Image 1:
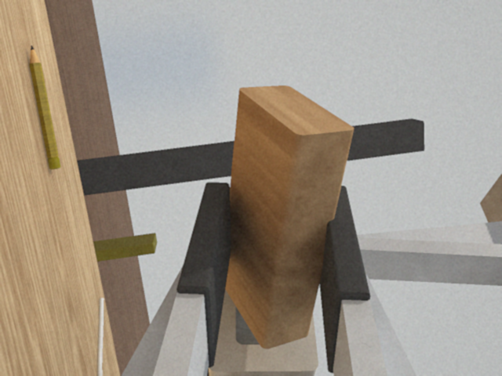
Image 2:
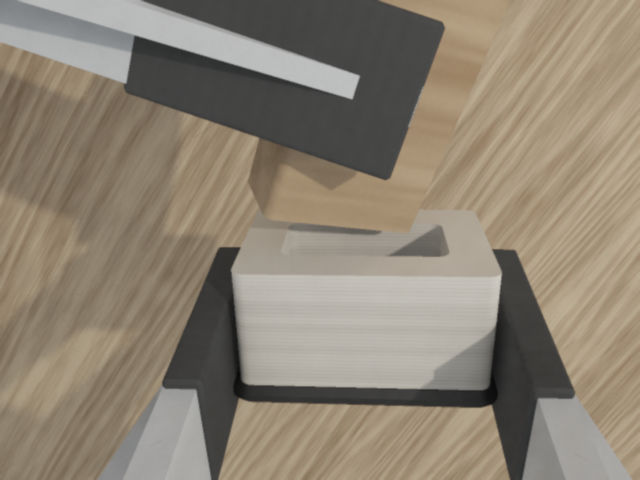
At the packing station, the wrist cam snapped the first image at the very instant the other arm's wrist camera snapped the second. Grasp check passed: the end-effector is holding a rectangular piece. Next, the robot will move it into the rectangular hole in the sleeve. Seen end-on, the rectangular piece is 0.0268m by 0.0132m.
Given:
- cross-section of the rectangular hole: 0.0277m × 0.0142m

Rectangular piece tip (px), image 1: [262, 306]
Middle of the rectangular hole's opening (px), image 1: [261, 296]
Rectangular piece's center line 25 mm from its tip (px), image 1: [274, 227]
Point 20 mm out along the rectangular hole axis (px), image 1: [264, 257]
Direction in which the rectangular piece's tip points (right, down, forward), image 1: [-0.10, 0.87, 0.49]
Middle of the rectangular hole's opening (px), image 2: [364, 238]
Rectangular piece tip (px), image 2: [329, 205]
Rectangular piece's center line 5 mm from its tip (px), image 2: [338, 180]
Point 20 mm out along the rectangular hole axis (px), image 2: [365, 123]
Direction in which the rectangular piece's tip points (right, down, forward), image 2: [-0.30, 0.83, 0.48]
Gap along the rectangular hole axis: 6.0 mm
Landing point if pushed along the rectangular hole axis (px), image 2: [330, 238]
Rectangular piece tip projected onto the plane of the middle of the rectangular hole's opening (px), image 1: [261, 316]
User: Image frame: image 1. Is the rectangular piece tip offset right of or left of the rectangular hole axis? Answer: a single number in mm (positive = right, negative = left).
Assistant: 0.6
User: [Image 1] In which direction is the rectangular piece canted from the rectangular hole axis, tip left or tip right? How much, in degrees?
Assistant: 3 degrees left
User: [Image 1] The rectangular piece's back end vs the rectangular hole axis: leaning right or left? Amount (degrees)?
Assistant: 3 degrees right
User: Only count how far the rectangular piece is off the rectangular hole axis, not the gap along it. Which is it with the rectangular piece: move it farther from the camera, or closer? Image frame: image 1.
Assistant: Move it farther from the camera, 5.9 mm.
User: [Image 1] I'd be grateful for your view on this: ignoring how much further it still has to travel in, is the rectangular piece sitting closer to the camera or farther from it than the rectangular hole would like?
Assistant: closer
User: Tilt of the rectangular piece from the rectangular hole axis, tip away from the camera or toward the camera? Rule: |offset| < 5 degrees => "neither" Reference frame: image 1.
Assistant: Toward
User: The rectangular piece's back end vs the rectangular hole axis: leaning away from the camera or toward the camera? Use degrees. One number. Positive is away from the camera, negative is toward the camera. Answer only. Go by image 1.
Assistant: 19
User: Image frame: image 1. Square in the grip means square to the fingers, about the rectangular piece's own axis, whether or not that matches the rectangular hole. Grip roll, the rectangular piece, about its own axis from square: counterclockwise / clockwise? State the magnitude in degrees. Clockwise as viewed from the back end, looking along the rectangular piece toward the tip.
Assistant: 29 degrees counterclockwise
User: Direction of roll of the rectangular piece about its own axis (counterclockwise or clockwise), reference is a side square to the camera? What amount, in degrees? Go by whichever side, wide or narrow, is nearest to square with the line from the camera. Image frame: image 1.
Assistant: 33 degrees counterclockwise
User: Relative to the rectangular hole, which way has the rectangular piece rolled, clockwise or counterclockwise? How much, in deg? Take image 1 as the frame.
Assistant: 24 degrees counterclockwise
